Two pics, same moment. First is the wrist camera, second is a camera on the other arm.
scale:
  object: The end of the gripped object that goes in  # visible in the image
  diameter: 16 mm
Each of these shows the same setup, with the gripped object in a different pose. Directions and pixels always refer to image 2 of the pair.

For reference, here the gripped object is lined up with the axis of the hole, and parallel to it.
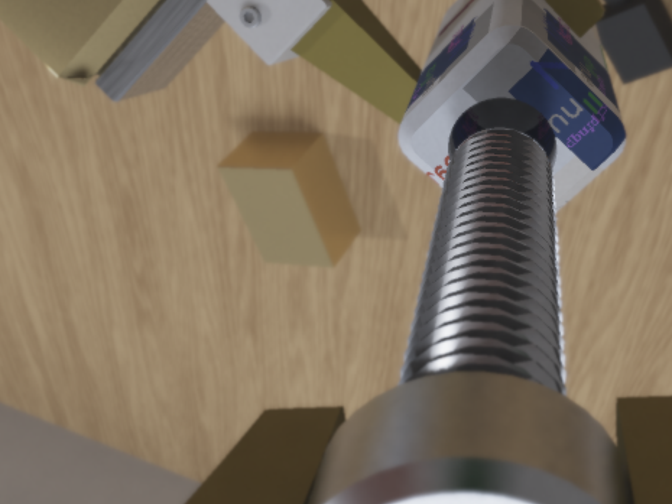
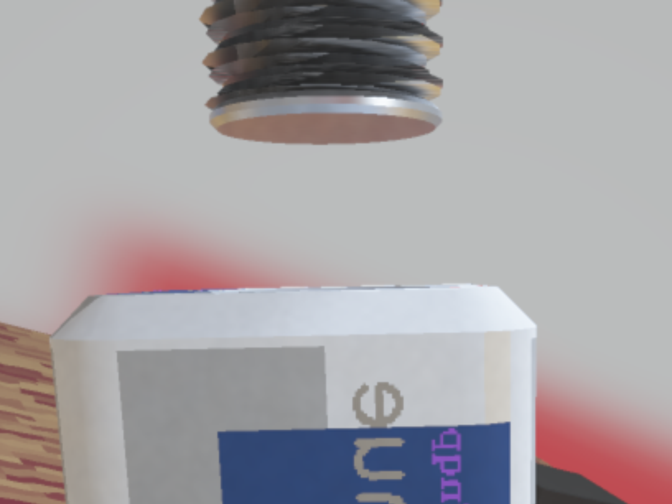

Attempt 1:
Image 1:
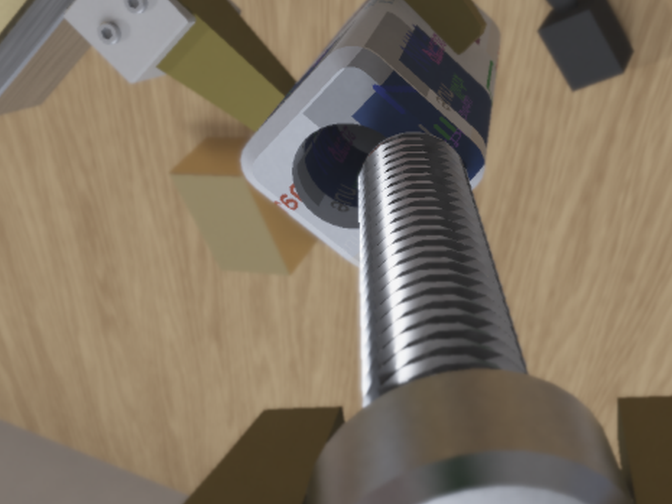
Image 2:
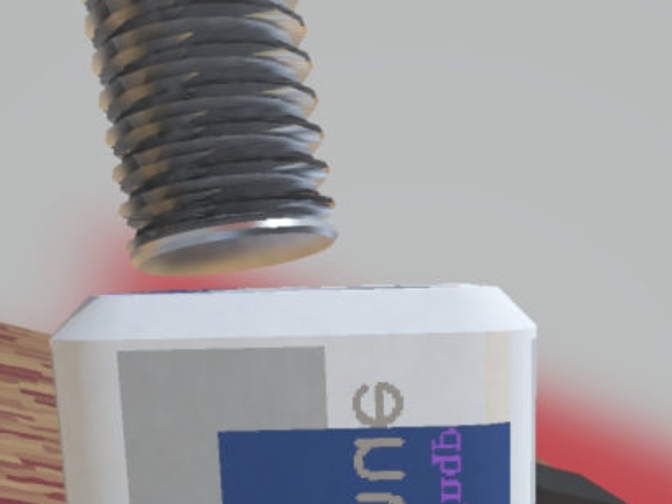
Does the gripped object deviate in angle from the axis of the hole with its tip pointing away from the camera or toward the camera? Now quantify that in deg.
Toward, 8°

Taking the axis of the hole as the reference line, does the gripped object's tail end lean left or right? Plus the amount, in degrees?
Left, 7°
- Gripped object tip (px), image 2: x=237, y=256

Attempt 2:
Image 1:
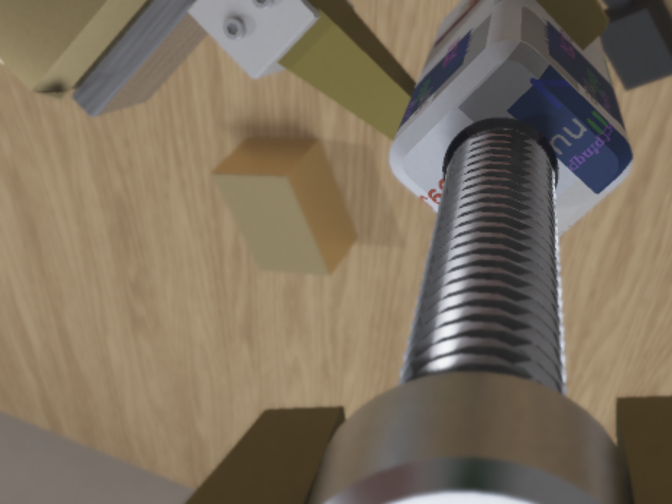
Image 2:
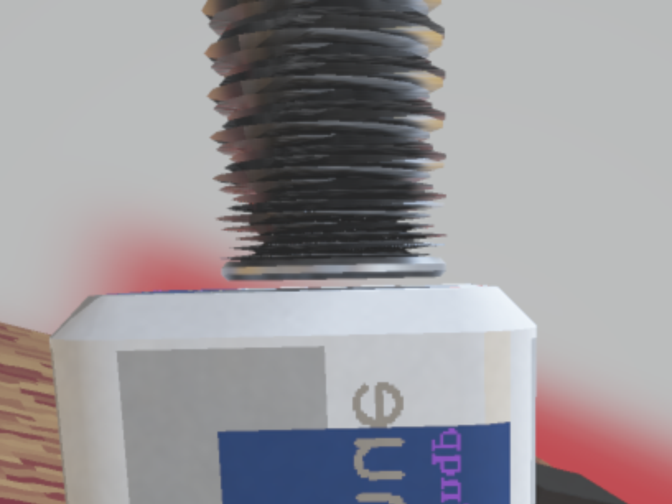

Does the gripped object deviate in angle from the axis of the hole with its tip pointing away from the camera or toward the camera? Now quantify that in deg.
0°

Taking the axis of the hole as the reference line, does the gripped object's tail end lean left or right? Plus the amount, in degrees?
0°
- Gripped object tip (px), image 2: x=335, y=278

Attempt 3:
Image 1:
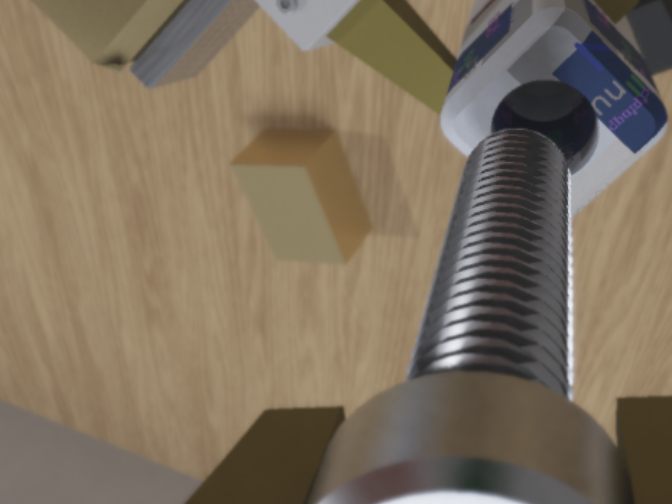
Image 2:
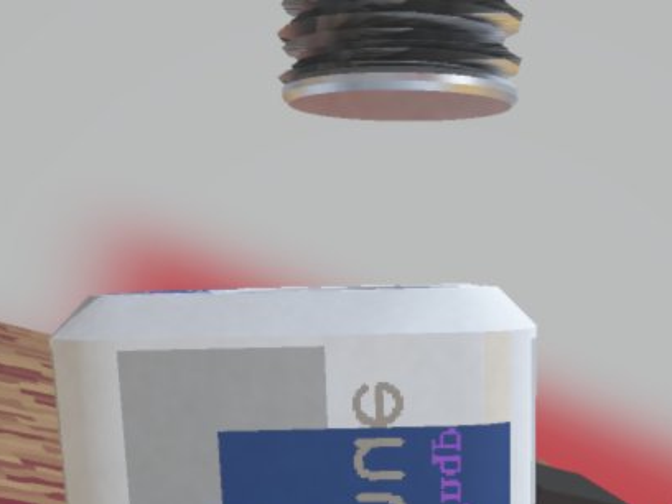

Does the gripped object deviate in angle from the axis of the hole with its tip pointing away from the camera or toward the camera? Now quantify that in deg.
Away, 1°

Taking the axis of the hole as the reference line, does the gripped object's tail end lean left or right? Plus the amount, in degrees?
Right, 2°
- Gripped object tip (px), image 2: x=400, y=107
